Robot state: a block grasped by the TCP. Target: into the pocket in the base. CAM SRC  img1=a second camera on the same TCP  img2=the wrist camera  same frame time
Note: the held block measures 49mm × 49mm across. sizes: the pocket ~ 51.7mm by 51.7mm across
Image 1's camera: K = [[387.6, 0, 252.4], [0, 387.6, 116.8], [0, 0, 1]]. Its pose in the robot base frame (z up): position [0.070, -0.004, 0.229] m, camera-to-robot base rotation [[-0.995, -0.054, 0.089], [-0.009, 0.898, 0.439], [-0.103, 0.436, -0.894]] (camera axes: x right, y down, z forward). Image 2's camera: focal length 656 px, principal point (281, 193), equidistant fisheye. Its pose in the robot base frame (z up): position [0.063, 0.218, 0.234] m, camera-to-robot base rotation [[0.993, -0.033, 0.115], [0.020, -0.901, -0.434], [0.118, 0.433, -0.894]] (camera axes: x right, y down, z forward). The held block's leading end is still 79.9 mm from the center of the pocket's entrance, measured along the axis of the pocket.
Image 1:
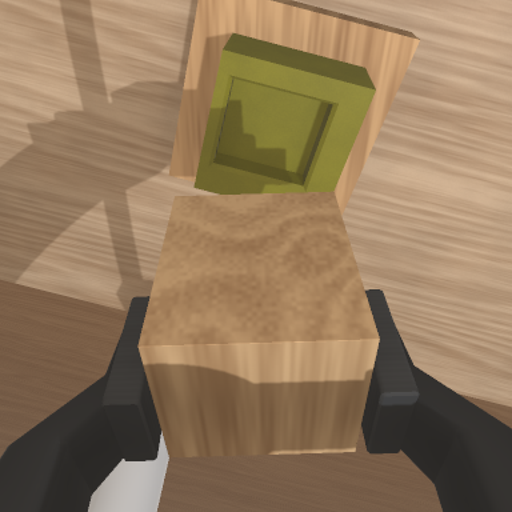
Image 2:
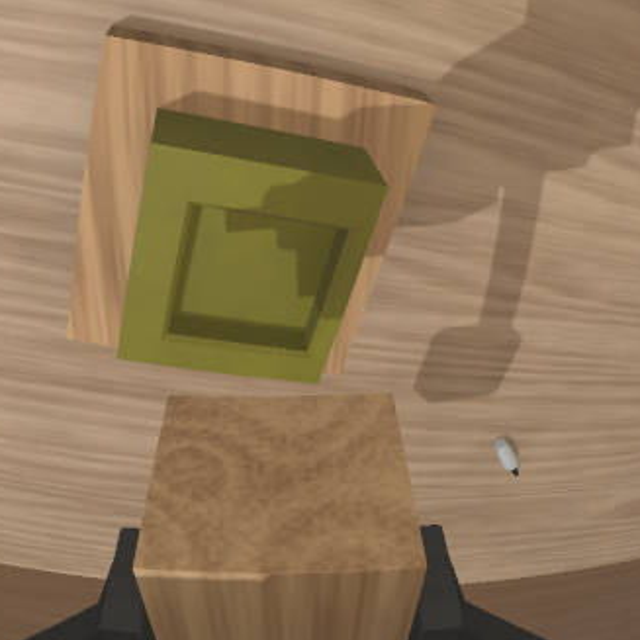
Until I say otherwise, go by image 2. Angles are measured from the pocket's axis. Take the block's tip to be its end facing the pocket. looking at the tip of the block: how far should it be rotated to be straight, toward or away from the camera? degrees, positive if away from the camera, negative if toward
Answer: -3.3°
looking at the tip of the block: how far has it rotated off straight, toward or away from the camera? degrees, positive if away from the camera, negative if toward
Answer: +3.3°
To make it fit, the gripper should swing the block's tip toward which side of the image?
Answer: Left
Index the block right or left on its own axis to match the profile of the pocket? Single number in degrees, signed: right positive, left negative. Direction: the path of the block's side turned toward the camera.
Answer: +14.8
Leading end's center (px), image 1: (256, 250)
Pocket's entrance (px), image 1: (269, 137)
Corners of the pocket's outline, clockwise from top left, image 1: (232, 79), (333, 106), (303, 188), (212, 164)
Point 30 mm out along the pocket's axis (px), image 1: (265, 168)
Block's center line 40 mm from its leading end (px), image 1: (259, 376)
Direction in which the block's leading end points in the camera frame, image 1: [-0.02, -0.48, 0.88]
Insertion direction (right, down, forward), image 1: [0.10, -0.44, 0.89]
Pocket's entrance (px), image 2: (255, 287)
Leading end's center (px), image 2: (281, 471)
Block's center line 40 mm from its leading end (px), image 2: (281, 612)
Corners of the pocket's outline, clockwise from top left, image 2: (193, 207), (349, 233), (308, 354), (167, 336)
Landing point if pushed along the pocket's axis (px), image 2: (253, 288)
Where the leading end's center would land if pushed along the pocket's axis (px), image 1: (270, 136)
